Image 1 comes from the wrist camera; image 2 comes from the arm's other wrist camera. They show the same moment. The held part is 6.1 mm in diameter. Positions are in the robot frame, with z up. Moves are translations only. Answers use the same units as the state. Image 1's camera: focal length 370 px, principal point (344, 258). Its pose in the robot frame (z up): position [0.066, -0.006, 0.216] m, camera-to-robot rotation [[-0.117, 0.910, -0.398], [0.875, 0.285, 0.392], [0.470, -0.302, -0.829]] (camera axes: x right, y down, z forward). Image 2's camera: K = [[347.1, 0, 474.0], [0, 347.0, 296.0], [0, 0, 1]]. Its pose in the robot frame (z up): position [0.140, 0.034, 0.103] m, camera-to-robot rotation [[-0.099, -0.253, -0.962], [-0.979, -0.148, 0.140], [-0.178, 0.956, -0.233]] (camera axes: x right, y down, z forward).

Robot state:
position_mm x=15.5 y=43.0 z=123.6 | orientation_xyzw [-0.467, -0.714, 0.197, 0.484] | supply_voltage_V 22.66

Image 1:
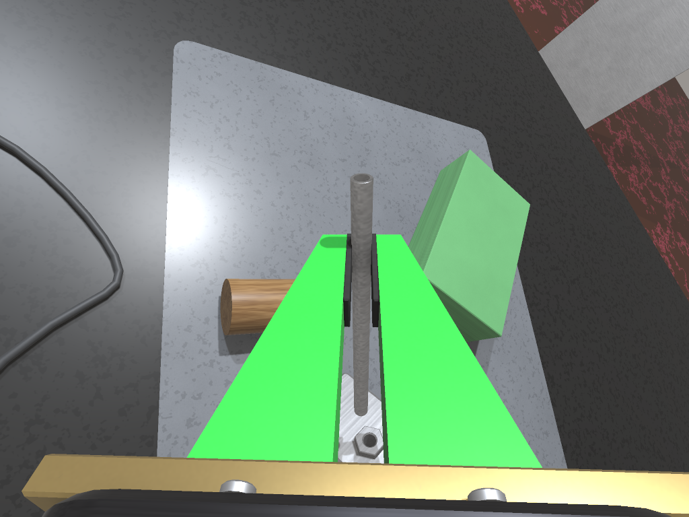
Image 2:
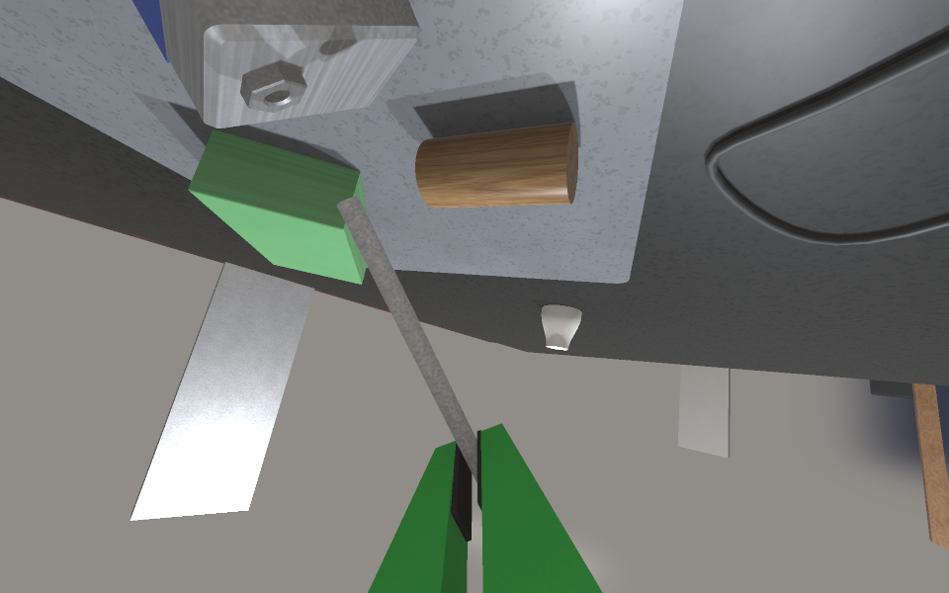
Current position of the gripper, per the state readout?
x=15.5 y=43.0 z=123.6
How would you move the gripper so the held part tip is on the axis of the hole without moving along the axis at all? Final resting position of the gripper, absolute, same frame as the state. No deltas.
x=14.2 y=46.9 z=125.4
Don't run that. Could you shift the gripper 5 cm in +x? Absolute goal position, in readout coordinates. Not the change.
x=65.5 y=43.0 z=123.6
